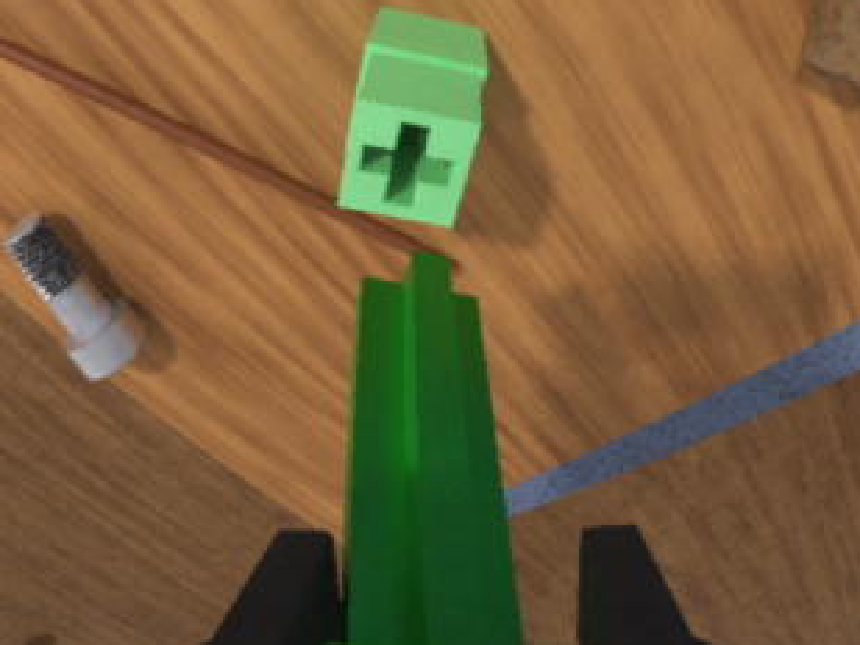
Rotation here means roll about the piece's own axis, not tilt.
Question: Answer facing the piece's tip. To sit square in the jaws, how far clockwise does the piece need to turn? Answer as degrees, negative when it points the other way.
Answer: 18

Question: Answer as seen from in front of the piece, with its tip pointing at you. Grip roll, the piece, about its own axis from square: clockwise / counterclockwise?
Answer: counterclockwise
